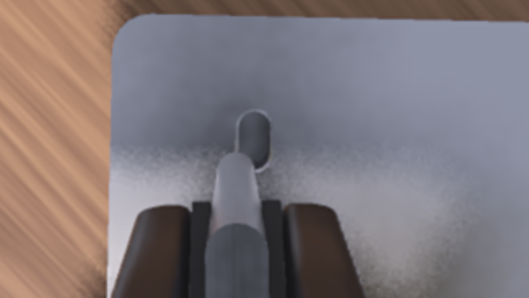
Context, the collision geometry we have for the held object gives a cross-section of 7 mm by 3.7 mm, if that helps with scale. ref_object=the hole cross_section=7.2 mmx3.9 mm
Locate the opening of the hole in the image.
(254, 141)
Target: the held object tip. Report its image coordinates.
(236, 186)
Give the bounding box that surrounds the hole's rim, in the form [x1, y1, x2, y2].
[238, 112, 270, 169]
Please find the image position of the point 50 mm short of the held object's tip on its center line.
(236, 248)
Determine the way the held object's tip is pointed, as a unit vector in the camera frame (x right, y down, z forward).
[0.05, -0.13, 0.99]
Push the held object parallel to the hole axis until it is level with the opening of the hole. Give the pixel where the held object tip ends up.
(235, 162)
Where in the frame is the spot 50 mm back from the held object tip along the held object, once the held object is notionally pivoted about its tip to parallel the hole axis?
(236, 248)
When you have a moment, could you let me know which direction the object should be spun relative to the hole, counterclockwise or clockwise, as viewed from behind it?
Clockwise
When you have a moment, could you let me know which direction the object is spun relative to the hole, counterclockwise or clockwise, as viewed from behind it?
Counterclockwise
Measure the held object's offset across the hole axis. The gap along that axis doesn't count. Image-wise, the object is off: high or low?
Low
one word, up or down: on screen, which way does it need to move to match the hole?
up
